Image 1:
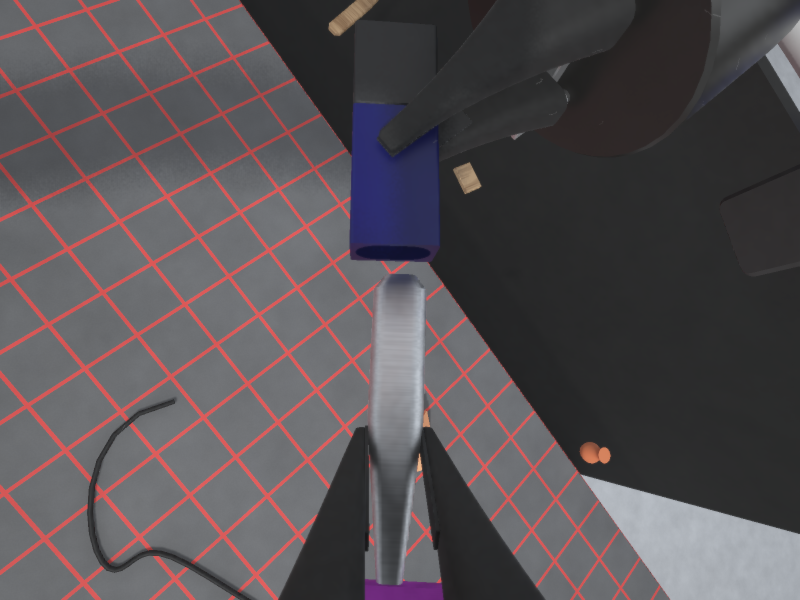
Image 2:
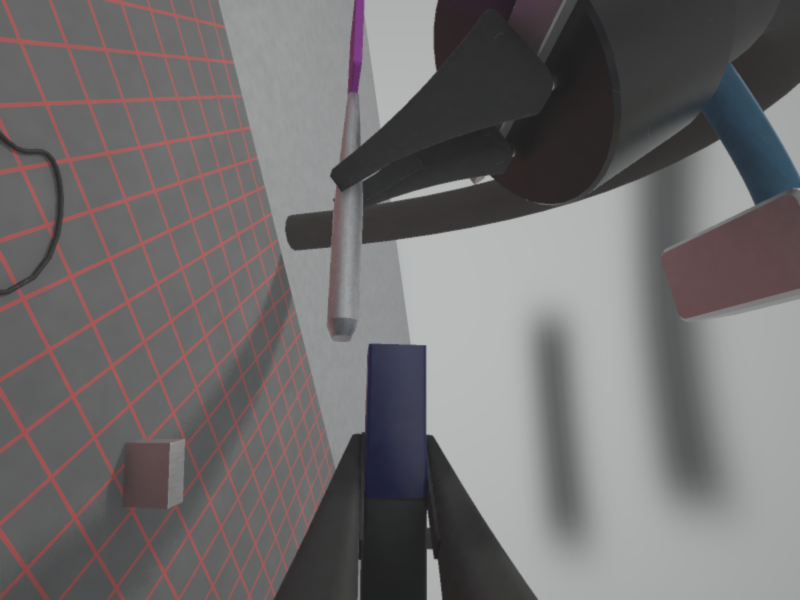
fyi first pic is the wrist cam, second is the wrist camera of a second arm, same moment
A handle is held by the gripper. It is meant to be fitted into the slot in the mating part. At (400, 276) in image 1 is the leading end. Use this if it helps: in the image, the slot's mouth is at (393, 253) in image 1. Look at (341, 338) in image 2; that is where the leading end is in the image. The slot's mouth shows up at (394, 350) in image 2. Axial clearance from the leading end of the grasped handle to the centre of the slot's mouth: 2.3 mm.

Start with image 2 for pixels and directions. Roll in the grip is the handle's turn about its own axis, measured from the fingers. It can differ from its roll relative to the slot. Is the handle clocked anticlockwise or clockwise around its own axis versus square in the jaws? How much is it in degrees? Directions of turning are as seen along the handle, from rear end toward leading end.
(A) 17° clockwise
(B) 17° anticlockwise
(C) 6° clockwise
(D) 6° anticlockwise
D
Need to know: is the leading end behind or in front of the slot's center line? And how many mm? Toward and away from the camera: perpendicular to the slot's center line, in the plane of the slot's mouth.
In front, 3.4 mm
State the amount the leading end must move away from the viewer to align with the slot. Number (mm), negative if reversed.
3.4
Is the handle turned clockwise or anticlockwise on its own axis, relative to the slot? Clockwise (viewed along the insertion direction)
Anticlockwise
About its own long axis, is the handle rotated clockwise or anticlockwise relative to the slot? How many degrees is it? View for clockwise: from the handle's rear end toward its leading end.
Anticlockwise, 6°
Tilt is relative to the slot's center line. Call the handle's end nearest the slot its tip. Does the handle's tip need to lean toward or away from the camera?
It needs to lean away from the camera.
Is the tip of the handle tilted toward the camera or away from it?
toward
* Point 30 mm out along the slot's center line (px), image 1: (392, 375)
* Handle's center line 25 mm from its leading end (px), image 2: (345, 252)
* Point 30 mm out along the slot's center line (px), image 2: (396, 248)
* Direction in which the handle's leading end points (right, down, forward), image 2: [-0.01, 0.96, -0.29]
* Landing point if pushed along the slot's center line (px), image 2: (341, 347)
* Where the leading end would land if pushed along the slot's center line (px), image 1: (400, 268)
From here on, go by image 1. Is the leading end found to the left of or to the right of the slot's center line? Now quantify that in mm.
Right, 2.0 mm
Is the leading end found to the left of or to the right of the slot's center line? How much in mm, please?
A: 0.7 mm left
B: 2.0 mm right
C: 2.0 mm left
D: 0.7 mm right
B
